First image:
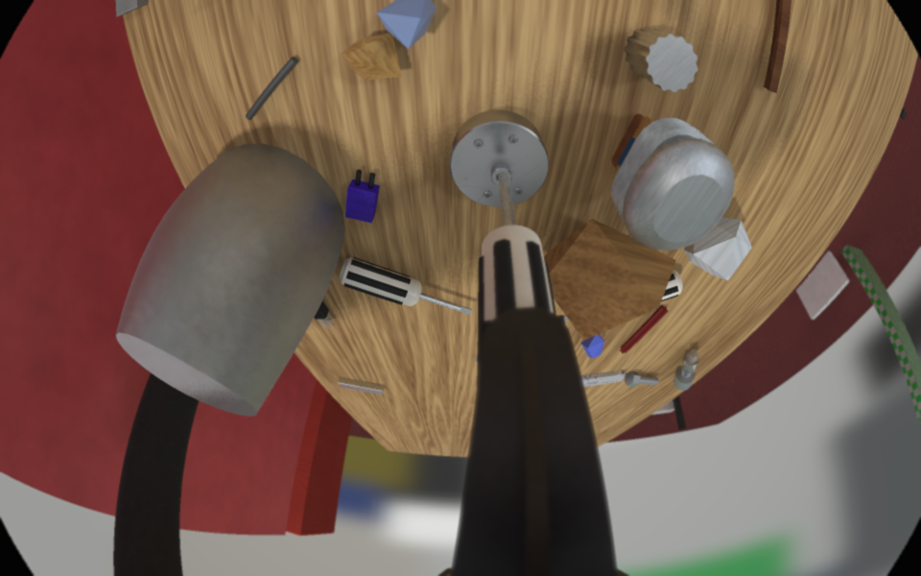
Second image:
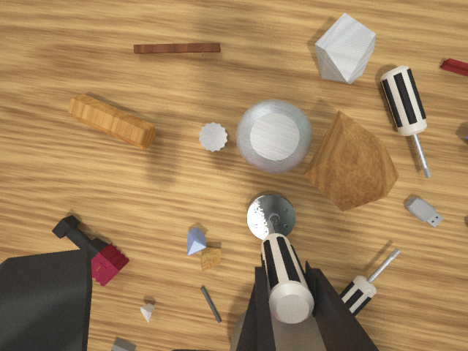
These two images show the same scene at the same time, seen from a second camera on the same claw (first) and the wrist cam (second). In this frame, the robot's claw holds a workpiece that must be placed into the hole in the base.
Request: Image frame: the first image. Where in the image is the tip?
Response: (503, 175)
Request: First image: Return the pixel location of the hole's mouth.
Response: (501, 177)
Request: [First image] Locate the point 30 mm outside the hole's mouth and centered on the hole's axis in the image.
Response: (505, 215)
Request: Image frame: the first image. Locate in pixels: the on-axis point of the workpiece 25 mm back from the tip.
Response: (507, 209)
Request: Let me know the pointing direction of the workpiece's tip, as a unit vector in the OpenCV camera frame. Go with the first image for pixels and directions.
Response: [0.04, -0.78, 0.63]
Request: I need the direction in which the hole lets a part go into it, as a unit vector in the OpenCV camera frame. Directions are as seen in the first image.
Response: [0.05, -0.77, 0.64]
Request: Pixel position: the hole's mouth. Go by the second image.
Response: (274, 220)
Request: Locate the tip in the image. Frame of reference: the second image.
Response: (269, 222)
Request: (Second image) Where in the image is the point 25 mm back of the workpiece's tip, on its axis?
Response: (272, 233)
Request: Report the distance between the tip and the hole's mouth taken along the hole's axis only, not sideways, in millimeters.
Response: 8
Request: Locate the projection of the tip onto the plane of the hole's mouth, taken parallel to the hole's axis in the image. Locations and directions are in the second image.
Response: (268, 219)
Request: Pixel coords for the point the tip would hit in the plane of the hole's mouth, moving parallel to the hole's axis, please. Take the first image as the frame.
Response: (502, 166)
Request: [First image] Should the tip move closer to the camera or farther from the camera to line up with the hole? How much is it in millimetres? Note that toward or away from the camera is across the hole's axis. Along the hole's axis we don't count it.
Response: 6 mm farther
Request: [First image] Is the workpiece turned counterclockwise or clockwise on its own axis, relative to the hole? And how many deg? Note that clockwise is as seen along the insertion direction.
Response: Can't tell exactly from this view: probably between 1.0° counterclockwise and 29.0° counterclockwise. I'd look again from closer, or from another side.
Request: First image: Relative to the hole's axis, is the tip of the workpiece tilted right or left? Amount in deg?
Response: 0.3° left
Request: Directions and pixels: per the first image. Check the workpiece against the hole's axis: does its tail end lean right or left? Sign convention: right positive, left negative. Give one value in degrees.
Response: 0.3
